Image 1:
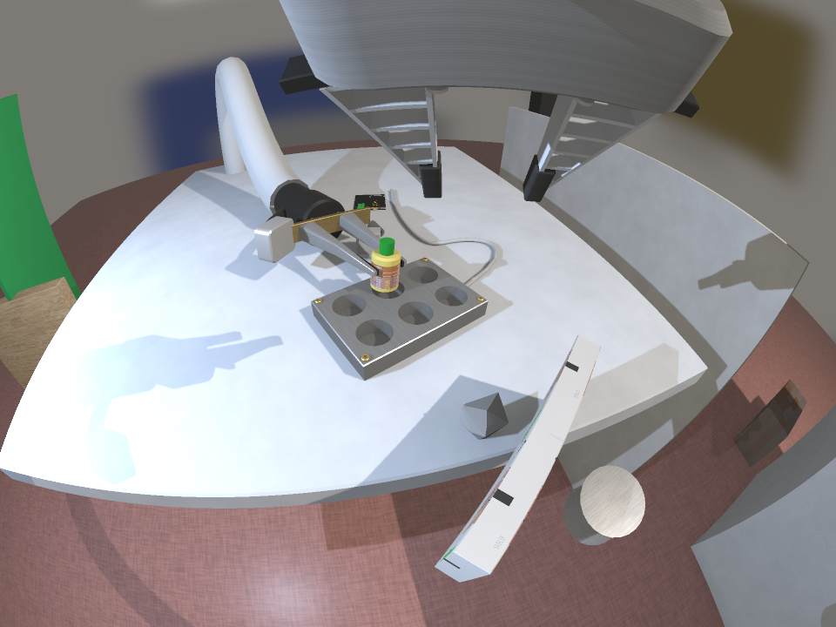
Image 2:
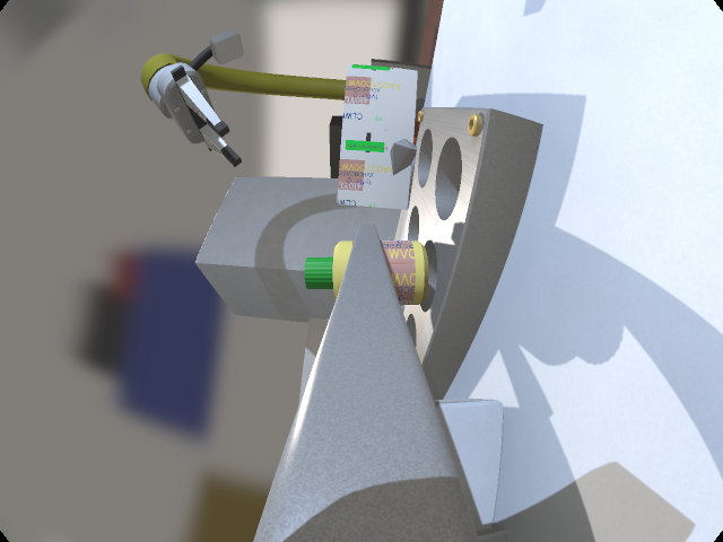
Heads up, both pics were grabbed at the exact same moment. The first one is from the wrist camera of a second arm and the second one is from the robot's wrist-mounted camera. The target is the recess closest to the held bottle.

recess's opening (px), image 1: (388, 288)
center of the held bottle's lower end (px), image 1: (384, 286)
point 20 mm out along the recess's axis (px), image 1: (388, 271)
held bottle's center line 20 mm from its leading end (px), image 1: (385, 268)
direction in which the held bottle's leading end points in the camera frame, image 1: [-0.11, 0.79, 0.61]
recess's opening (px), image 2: (426, 275)
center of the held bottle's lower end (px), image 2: (422, 272)
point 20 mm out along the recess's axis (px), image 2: (380, 272)
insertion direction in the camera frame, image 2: [1.00, 0.07, 0.02]
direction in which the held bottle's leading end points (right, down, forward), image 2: [1.00, 0.00, -0.02]
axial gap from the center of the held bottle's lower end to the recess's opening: 2.8 mm
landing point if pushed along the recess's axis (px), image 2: (429, 273)
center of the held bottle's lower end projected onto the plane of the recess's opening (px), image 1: (384, 288)
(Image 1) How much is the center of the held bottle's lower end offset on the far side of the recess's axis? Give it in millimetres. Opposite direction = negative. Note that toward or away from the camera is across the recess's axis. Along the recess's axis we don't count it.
0.4
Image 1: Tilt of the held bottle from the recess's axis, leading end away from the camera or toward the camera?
toward
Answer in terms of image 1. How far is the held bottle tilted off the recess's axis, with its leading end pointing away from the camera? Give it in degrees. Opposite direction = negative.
-2.9
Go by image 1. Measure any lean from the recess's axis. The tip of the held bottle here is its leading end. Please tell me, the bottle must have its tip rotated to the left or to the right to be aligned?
To the right.
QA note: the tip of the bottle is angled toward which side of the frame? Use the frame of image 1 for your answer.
Left
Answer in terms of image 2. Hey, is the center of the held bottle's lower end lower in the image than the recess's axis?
no
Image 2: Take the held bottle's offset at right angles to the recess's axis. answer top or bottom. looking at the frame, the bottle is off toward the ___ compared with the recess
top
